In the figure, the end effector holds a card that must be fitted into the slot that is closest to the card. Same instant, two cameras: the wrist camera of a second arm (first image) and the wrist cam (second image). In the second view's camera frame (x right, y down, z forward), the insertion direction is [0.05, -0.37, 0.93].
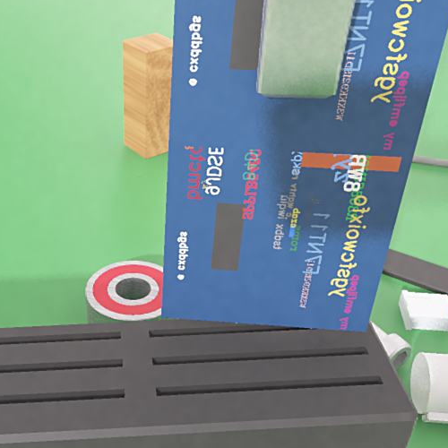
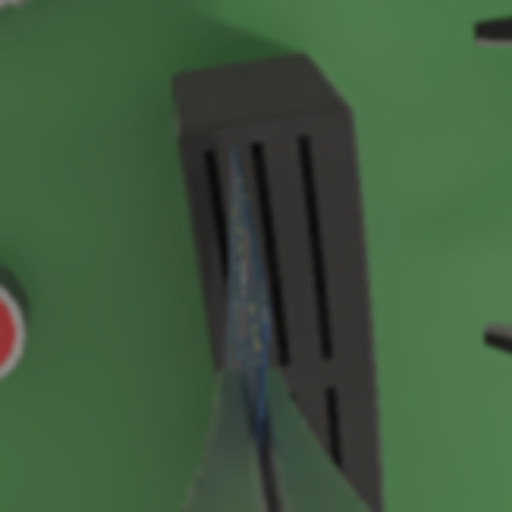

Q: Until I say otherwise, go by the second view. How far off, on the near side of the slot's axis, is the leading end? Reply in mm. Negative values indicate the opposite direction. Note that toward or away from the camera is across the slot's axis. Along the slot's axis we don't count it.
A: +2.2
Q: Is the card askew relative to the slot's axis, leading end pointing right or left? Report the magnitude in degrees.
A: right, 1°
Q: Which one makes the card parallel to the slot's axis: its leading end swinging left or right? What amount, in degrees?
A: left, 1°
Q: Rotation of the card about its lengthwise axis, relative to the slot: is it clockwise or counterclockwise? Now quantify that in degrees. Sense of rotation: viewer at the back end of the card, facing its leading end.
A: clockwise, 9°
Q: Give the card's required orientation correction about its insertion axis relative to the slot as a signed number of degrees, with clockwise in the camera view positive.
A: -9°
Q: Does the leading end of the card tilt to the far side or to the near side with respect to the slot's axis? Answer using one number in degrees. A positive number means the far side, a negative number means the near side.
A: +1
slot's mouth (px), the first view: [252, 328]
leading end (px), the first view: [262, 324]
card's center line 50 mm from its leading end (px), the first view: [288, 153]
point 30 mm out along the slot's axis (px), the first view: [263, 236]
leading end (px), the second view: [230, 260]
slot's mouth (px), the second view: [227, 266]
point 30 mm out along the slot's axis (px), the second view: [237, 324]
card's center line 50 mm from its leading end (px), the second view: [243, 363]
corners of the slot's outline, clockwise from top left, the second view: [203, 150], [215, 148], [248, 371], [236, 373]
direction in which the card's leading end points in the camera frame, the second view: [0.08, -0.35, 0.93]
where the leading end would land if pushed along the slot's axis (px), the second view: [230, 256]
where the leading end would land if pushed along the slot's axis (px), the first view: [261, 330]
